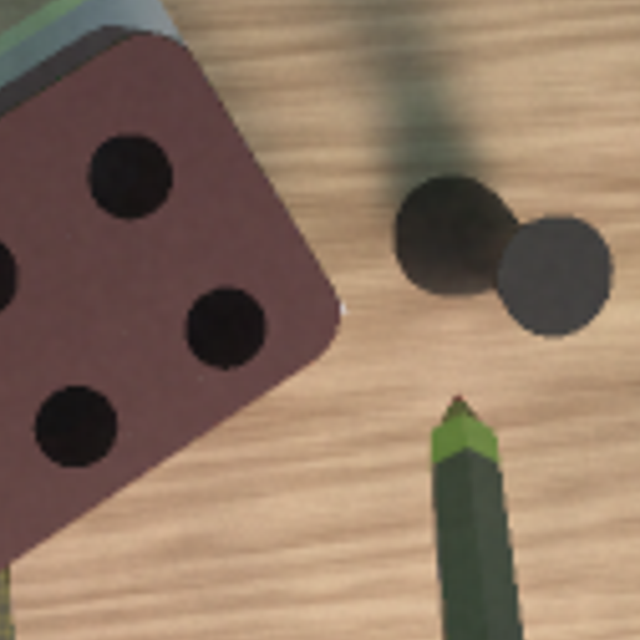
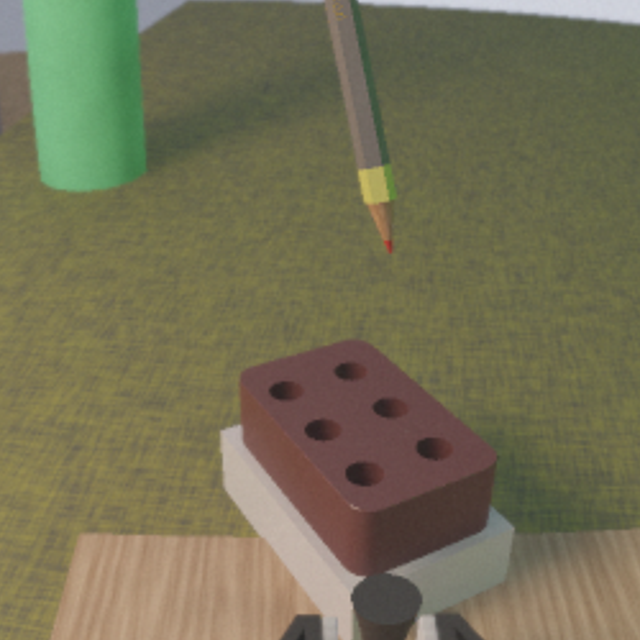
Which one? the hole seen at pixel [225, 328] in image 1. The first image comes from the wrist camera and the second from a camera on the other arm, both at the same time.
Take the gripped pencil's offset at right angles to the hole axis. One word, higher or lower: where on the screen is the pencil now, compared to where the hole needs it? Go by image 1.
higher

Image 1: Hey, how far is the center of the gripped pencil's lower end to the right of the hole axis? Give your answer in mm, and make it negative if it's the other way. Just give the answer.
+9

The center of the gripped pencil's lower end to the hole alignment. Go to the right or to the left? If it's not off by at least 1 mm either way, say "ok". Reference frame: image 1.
left

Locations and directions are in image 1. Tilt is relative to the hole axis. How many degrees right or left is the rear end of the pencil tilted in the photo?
15° left.

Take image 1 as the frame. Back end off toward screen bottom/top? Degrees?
Toward screen bottom, 12°

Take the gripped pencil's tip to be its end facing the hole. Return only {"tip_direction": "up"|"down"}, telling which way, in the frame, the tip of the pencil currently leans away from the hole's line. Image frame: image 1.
{"tip_direction": "up"}
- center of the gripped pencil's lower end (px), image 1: (457, 397)
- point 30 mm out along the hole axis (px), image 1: (276, 364)
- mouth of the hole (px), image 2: (364, 473)
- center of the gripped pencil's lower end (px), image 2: (390, 252)
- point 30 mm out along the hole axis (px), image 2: (368, 390)
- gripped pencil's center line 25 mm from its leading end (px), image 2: (371, 153)
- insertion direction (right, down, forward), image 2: [-0.01, 0.86, 0.50]
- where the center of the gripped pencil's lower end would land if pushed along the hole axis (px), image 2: (378, 493)
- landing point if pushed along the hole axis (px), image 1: (288, 298)
